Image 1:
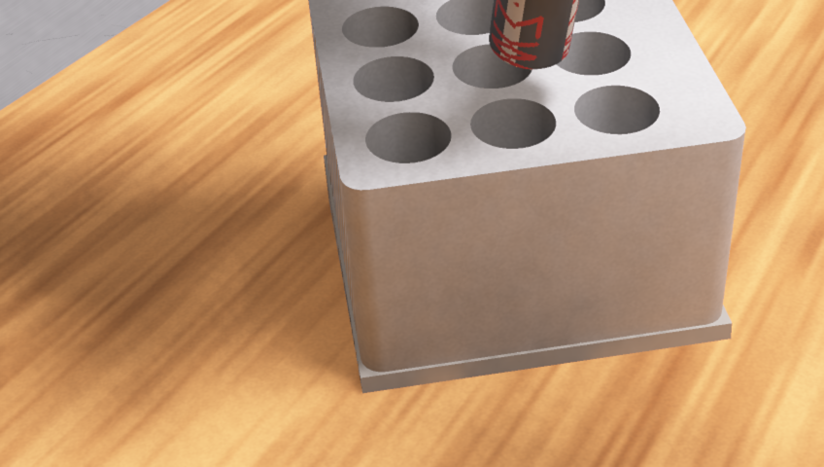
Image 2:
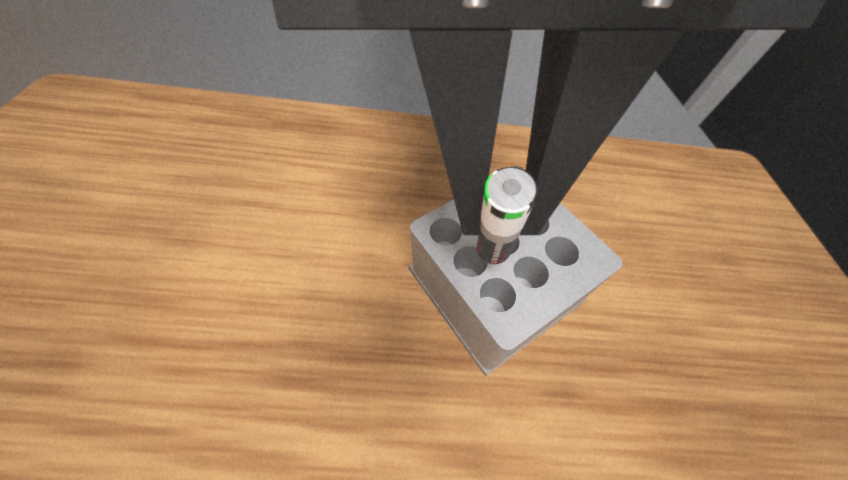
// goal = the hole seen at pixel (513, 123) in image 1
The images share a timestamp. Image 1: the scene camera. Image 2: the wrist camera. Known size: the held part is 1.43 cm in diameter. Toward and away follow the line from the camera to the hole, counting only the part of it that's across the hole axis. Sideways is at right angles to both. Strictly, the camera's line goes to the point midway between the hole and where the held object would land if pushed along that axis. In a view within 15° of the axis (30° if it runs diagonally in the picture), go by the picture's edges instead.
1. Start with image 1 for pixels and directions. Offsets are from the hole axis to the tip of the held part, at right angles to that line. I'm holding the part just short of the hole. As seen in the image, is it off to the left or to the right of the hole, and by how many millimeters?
To the right, 2.8 mm
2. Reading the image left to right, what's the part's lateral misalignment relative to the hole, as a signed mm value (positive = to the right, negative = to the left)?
+2.8 mm
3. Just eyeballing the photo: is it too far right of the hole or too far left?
It's too far right.
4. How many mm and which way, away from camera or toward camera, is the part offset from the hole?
7.8 mm away from the camera.
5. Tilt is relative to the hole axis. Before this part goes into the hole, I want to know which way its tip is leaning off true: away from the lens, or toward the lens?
Away from the lens
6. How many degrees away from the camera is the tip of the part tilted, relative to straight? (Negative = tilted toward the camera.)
9°
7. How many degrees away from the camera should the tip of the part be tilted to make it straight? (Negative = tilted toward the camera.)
-9°
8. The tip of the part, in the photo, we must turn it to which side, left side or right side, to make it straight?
right
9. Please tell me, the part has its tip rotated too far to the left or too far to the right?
Too far to the left.
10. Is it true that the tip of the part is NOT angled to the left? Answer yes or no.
no
